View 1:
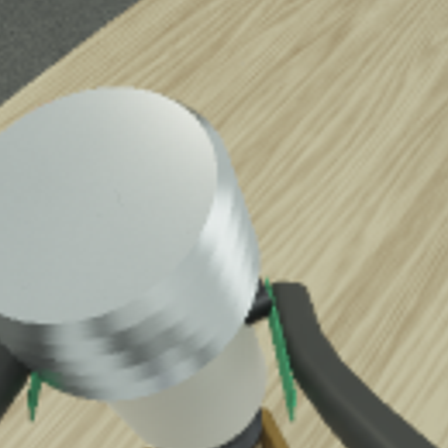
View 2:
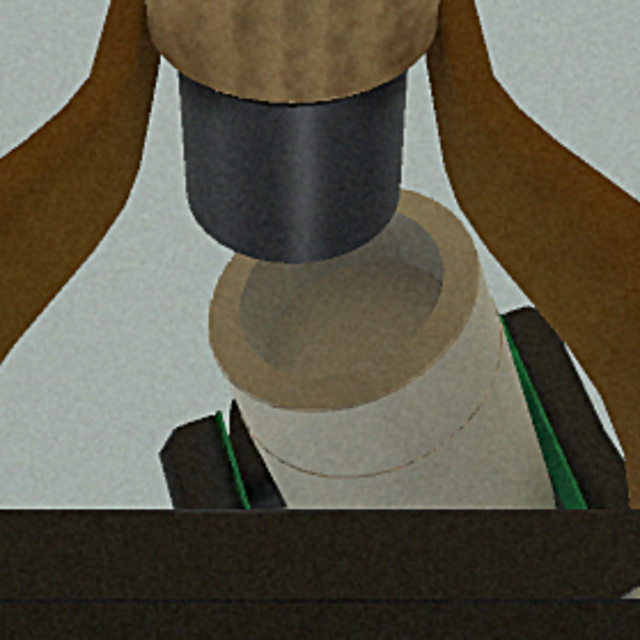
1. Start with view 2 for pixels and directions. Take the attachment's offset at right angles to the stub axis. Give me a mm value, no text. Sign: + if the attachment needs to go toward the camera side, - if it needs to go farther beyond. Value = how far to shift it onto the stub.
1.8
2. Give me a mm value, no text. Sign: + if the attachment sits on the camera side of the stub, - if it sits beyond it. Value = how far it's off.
-1.8
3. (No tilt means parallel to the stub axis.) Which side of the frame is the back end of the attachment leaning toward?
Right
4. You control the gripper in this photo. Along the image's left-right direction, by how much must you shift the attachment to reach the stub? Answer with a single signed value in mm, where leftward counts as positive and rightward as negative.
+5.3 mm
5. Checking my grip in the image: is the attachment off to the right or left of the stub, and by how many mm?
Right, 5.3 mm
